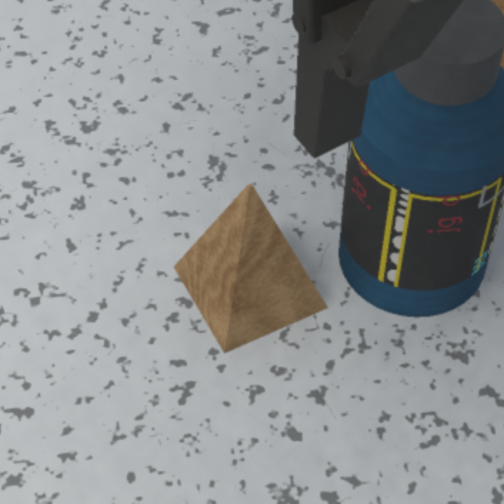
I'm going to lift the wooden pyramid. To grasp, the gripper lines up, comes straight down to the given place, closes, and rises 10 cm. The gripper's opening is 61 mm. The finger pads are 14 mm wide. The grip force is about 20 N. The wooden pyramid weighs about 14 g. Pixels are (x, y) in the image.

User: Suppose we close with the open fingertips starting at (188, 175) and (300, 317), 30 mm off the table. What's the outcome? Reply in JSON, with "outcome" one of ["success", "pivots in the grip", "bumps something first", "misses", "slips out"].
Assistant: {"outcome": "success"}
